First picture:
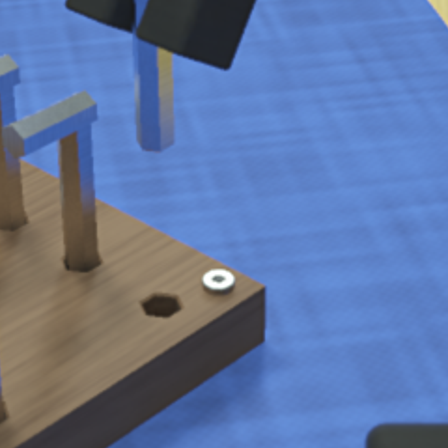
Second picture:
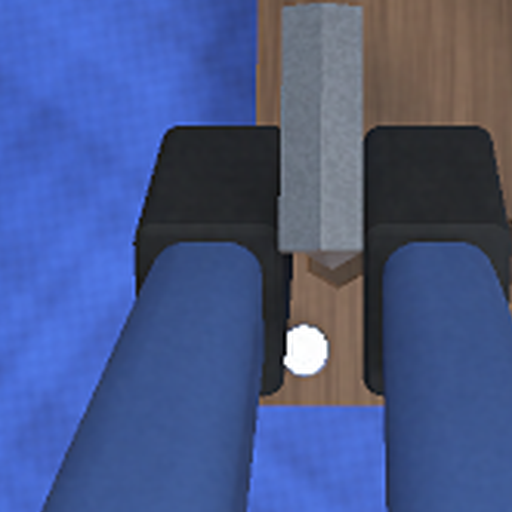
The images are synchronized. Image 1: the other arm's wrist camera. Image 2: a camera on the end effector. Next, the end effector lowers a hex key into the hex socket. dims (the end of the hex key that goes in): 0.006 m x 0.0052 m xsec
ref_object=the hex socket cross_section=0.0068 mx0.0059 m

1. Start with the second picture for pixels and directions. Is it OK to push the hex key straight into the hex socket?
Yes. It's lined up and straight, so push it straight in.
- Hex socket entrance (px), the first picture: (161, 304)
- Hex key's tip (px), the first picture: (155, 144)
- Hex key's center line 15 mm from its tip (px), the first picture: (152, 55)
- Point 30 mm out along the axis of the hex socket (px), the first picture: (156, 144)
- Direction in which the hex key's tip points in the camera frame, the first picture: [0.03, 0.85, 0.53]
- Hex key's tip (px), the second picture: (332, 234)
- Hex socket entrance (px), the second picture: (338, 251)
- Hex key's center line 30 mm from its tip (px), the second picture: (324, 209)
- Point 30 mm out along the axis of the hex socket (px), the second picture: (333, 236)
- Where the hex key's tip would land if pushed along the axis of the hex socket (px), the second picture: (337, 249)
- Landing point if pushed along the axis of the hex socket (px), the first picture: (160, 305)
